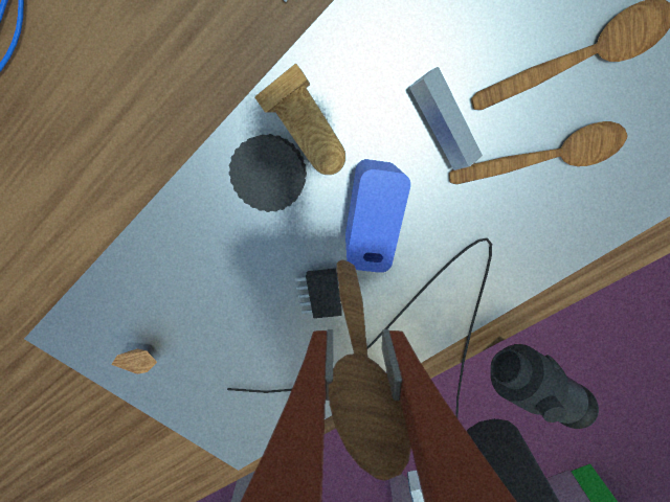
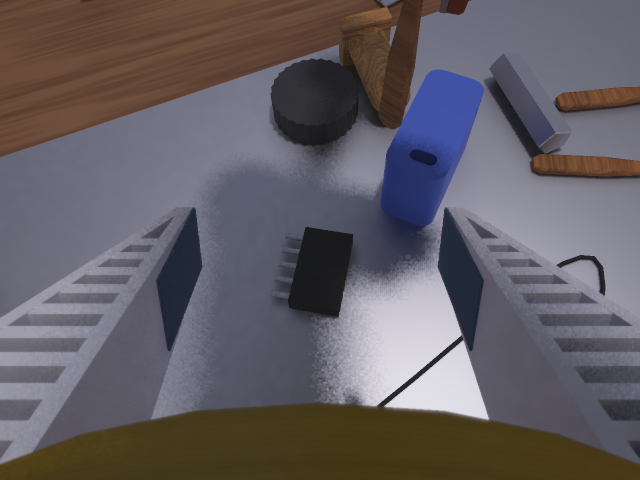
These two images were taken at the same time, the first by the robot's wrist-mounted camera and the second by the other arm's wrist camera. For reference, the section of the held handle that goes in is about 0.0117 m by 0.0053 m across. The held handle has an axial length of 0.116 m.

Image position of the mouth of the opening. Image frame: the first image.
(373, 257)
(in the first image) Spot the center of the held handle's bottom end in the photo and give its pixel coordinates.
(345, 263)
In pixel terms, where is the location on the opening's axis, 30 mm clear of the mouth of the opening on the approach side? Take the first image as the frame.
(379, 281)
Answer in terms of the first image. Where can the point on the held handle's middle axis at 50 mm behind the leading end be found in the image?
(354, 314)
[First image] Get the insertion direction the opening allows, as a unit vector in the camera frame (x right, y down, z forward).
[0.01, -0.41, 0.91]
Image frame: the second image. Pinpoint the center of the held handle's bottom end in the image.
(388, 124)
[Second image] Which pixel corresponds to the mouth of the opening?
(423, 157)
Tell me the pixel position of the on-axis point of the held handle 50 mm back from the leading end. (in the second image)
(406, 38)
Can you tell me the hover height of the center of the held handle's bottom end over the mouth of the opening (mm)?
14 mm
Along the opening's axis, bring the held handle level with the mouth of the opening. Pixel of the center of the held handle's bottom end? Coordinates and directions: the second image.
(386, 143)
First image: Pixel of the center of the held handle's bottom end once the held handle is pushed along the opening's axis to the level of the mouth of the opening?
(344, 253)
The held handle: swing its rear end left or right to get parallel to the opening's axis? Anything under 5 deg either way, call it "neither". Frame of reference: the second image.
neither
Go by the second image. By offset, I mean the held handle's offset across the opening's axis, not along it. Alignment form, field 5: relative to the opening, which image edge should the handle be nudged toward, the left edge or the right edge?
Right edge
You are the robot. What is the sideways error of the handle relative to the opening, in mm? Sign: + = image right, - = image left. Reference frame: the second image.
-18 mm
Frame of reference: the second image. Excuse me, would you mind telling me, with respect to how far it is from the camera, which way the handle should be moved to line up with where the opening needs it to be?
Nearer the camera
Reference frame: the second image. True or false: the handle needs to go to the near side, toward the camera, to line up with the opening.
True
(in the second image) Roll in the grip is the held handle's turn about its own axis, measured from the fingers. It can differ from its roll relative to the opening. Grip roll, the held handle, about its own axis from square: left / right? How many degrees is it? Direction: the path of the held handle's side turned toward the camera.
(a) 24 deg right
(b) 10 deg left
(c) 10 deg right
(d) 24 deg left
d
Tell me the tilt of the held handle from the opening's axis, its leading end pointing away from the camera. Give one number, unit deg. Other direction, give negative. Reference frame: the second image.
1
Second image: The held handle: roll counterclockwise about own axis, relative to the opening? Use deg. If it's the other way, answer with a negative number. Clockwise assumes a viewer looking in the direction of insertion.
-16
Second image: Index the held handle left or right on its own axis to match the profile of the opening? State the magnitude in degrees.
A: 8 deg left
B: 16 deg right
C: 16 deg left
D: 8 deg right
B
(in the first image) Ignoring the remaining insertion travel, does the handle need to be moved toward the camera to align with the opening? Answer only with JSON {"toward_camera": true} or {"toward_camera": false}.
{"toward_camera": false}
